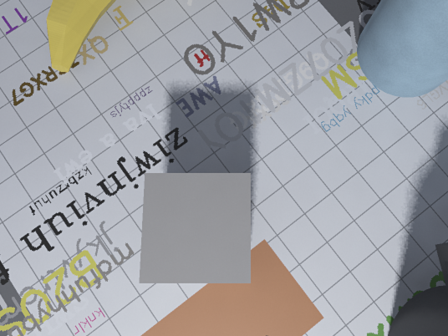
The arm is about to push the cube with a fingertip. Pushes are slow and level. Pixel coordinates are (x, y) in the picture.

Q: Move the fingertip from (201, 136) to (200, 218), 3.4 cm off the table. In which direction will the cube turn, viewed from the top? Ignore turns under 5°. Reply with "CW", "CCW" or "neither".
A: neither
